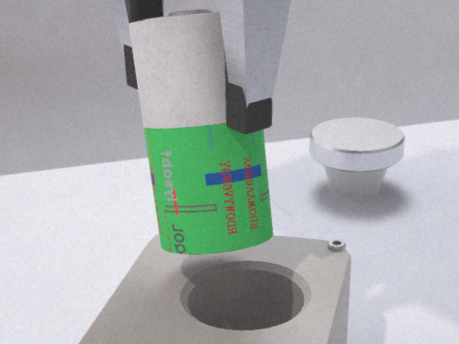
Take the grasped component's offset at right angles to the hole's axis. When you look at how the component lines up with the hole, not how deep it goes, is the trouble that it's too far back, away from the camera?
Yes
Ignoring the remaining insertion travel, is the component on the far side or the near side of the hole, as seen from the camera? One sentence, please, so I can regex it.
It is on the far side.
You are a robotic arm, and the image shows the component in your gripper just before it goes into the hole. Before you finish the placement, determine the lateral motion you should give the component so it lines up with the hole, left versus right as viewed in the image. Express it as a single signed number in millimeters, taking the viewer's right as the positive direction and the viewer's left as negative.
+7.6 mm
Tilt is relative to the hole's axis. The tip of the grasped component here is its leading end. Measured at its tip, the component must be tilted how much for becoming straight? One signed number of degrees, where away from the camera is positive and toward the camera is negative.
+16°
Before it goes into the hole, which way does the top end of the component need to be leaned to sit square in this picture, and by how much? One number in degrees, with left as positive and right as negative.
-4°
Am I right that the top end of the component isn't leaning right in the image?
Yes
